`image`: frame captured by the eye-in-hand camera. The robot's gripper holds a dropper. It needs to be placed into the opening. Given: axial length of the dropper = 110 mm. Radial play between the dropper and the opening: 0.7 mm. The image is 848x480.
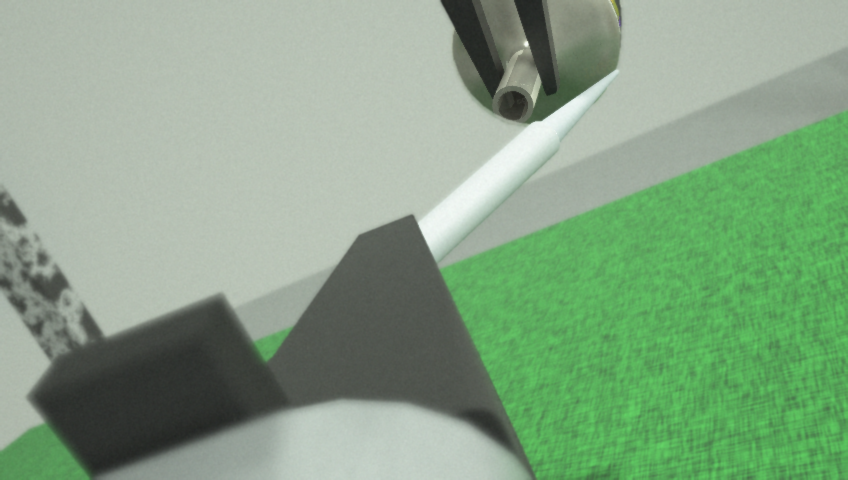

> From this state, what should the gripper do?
Tilt the dropper's back end 26 deg right and 19 deg closer to the camera, pivoting on its tip. Move the dropper 25.0 mm left and 14.6 mm farther from the camera. Then push it straight in.
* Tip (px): (617, 71)
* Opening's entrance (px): (512, 105)
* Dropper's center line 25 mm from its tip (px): (563, 120)
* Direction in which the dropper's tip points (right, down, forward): [0.64, -0.58, 0.50]
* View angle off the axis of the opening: 22 deg
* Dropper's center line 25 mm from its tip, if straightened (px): (615, 106)
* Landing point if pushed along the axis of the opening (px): (617, 71)
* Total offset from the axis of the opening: 28.9 mm
